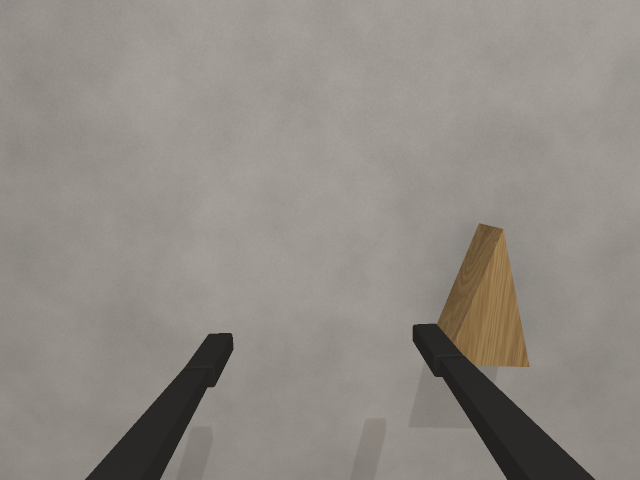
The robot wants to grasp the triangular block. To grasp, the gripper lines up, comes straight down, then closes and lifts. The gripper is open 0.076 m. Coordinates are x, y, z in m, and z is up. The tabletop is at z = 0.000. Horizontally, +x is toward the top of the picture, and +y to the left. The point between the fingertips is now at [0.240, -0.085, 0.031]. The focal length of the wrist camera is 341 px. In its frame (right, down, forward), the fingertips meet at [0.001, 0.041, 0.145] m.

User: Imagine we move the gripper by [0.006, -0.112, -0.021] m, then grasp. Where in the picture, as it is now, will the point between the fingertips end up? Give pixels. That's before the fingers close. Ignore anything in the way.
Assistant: [552, 306]

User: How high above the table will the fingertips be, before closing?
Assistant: 0.009 m

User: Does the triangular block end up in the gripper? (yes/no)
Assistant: no
